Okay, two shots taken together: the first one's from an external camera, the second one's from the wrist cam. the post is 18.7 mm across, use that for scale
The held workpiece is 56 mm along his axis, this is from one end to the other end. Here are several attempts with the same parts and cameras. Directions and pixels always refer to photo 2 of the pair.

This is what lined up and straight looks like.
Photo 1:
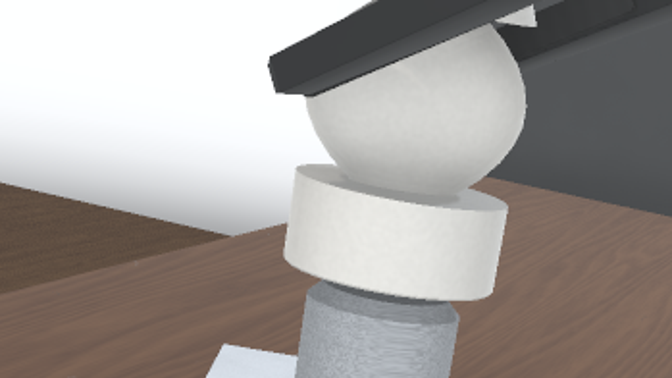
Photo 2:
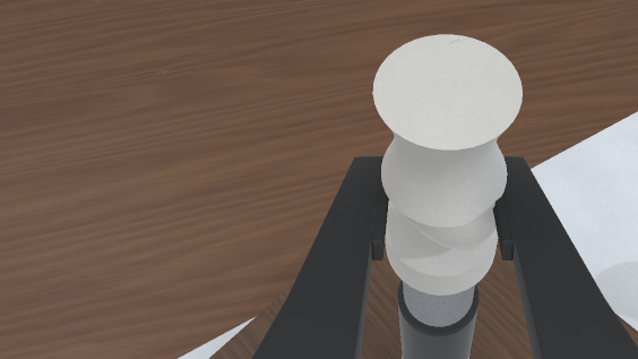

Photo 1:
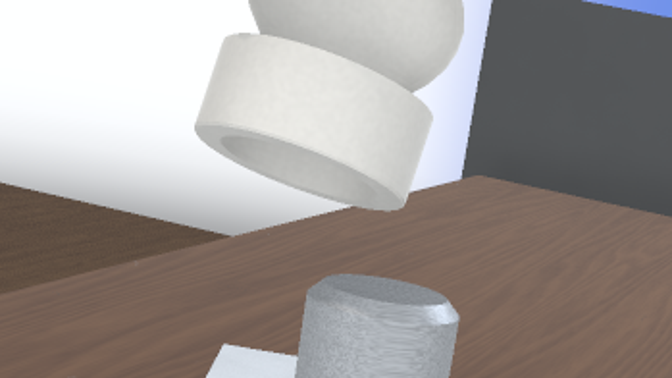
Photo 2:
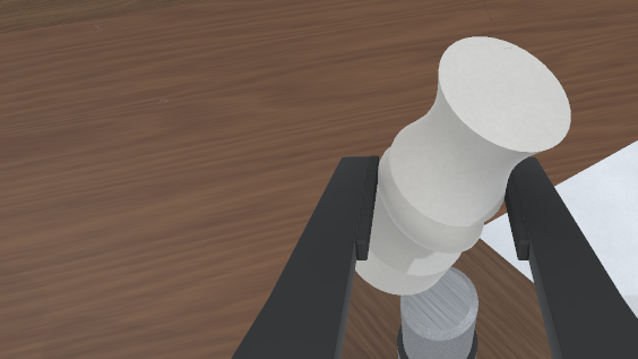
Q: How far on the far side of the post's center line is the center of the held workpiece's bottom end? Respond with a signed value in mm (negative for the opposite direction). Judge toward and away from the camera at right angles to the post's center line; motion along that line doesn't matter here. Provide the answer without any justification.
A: 8.3
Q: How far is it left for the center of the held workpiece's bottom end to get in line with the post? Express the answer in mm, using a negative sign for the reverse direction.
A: -9.8
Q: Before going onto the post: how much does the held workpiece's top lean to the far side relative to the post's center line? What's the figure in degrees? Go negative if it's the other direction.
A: 1
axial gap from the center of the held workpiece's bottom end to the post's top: 12.9 mm

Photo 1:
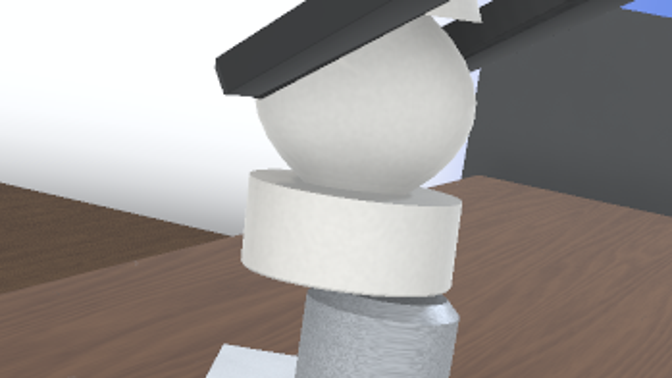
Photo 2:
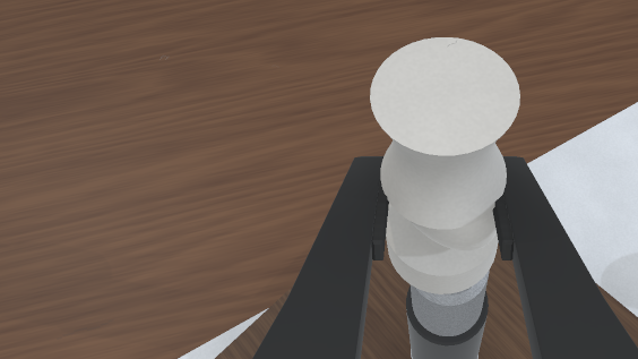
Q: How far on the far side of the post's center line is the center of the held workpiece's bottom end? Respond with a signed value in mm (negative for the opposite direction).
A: 4.8
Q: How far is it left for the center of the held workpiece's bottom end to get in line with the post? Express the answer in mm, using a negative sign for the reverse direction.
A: -1.8
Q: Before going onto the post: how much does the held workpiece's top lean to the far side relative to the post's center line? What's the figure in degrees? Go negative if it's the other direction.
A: 3
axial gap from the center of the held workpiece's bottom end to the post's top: 0.7 mm

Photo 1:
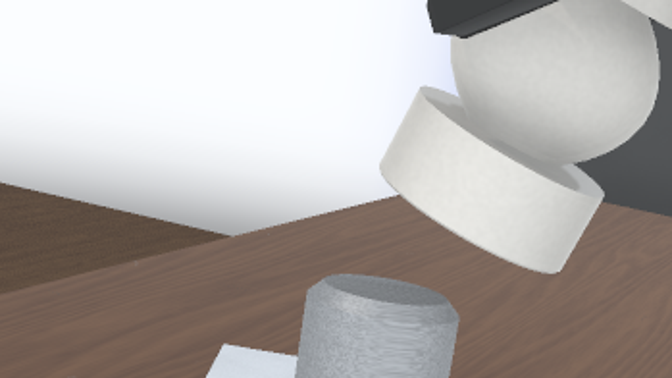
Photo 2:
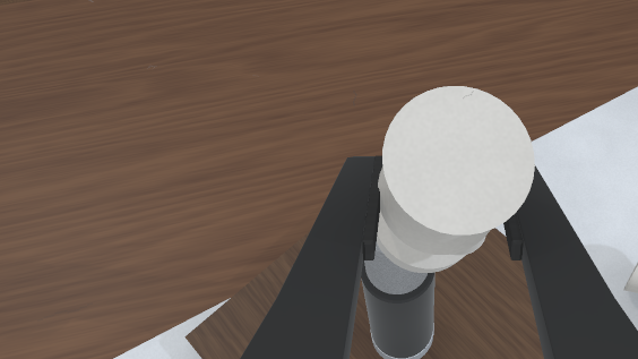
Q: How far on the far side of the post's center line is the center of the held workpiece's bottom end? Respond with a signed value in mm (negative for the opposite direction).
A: -5.9
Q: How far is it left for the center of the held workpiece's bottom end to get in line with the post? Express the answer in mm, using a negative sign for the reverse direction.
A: 7.5
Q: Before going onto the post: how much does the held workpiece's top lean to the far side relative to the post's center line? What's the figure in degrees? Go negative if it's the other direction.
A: -19
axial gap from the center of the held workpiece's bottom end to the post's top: 9.7 mm

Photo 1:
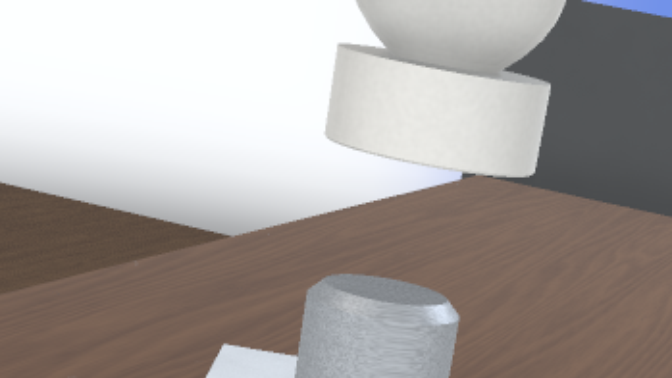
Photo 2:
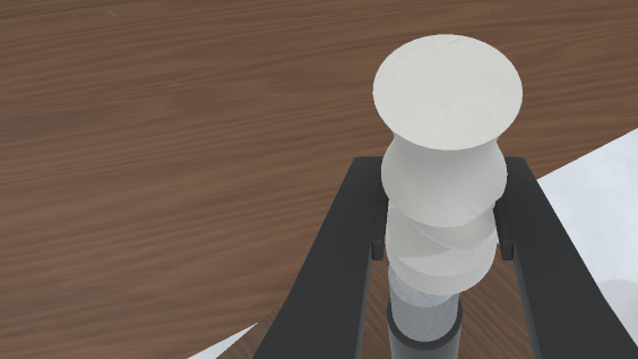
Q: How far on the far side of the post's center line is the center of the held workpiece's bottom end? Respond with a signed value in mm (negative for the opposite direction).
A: -0.8
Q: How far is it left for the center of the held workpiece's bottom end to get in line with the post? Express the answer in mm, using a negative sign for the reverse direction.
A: 3.7
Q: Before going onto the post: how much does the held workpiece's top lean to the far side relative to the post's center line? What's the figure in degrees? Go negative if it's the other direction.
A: 0
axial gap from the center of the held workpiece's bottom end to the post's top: 16.4 mm

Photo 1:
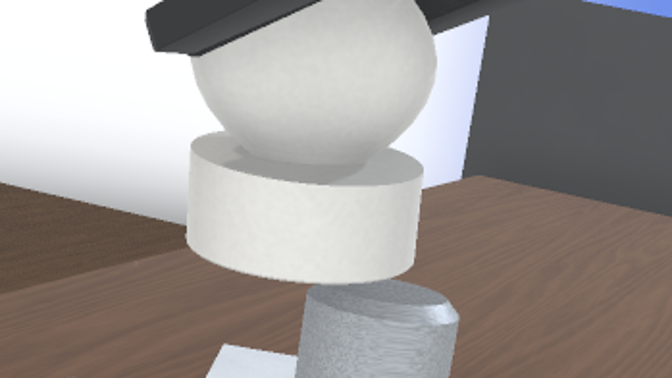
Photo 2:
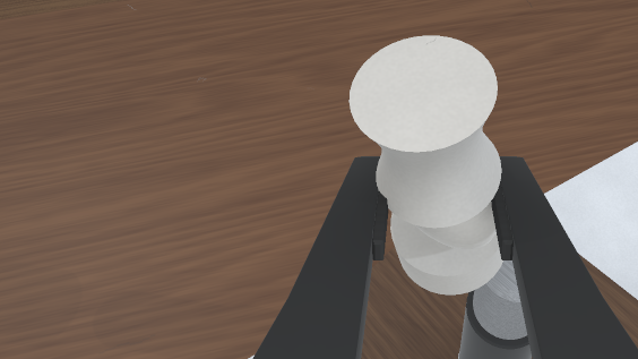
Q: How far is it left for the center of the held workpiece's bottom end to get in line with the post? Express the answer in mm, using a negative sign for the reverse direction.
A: -16.2
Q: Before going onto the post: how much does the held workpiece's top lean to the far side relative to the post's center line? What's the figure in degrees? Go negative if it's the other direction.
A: -2
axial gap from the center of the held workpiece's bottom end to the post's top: 5.2 mm
